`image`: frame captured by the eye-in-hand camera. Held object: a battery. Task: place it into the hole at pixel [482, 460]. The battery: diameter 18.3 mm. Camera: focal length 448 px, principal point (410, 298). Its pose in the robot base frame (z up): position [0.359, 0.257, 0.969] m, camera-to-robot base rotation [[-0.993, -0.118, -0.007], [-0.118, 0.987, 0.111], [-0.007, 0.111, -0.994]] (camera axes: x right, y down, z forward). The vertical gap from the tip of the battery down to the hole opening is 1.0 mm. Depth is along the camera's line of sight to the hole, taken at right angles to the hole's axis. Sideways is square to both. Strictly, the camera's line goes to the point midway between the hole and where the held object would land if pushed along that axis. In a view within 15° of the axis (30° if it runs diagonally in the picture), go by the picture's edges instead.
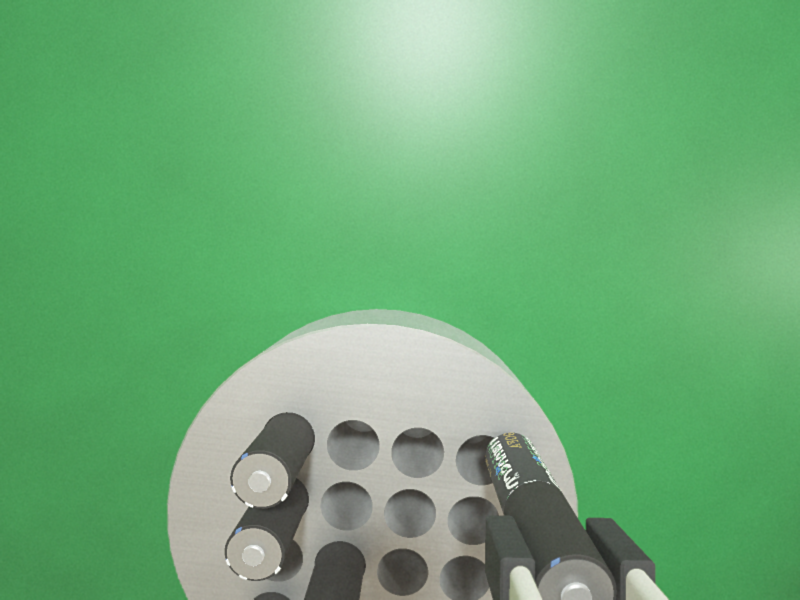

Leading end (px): (510, 456)
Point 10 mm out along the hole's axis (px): (486, 474)
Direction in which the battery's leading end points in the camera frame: [0.01, -0.11, 0.99]
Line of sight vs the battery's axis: 28 deg
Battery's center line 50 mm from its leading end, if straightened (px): (553, 548)
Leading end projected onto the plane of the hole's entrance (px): (509, 455)
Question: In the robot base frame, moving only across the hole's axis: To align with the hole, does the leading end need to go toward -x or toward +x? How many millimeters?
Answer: +x, 10 mm
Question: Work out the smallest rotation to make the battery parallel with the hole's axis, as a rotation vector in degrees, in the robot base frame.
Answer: [0, 0, 0]
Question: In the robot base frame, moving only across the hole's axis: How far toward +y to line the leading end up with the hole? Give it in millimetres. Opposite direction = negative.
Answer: 3
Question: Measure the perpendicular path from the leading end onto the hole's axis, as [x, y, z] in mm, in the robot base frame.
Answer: [9.7, 3.2, 0.0]
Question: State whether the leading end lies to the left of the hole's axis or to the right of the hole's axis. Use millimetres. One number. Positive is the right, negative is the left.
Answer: 10
